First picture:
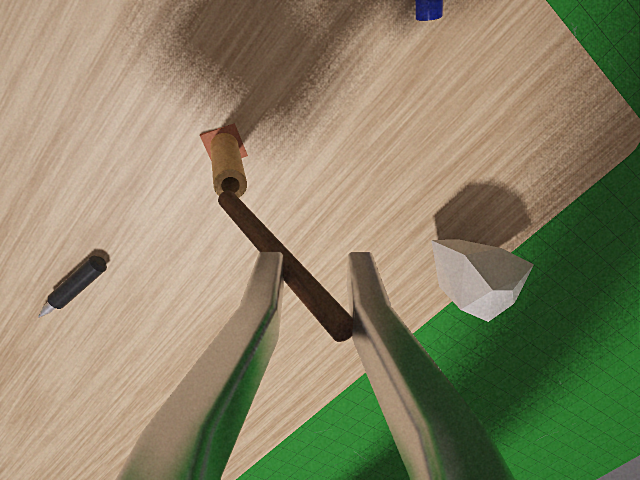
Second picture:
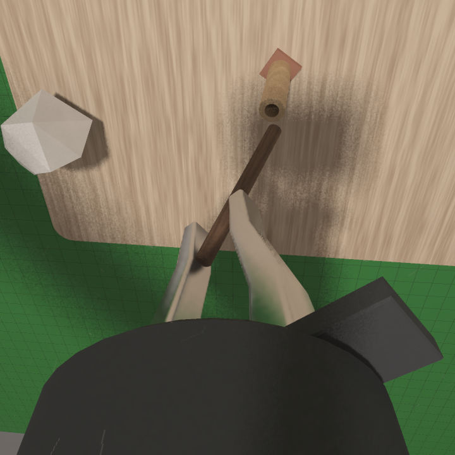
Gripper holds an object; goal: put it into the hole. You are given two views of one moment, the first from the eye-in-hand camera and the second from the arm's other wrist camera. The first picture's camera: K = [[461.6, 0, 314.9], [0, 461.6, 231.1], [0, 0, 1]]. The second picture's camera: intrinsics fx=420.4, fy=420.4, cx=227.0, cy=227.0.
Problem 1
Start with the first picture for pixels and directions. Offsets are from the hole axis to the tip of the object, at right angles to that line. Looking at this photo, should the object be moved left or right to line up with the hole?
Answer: It should be moved right.

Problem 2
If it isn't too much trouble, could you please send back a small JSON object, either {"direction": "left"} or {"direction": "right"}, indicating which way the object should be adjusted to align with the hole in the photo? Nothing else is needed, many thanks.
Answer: {"direction": "right"}

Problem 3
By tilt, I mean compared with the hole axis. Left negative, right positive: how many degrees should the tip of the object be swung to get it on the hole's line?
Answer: 17°

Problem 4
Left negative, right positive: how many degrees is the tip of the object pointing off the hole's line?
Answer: -17°

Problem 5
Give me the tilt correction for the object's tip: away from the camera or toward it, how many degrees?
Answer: Away from the camera, 2°

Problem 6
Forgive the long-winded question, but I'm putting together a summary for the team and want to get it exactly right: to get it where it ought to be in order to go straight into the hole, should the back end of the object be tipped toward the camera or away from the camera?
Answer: Toward

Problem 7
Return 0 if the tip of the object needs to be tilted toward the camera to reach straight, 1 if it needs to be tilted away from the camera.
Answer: 1

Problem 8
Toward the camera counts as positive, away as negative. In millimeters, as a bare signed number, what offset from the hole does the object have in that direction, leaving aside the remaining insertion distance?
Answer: 2.4

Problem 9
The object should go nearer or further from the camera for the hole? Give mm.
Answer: Further, 2.4 mm.
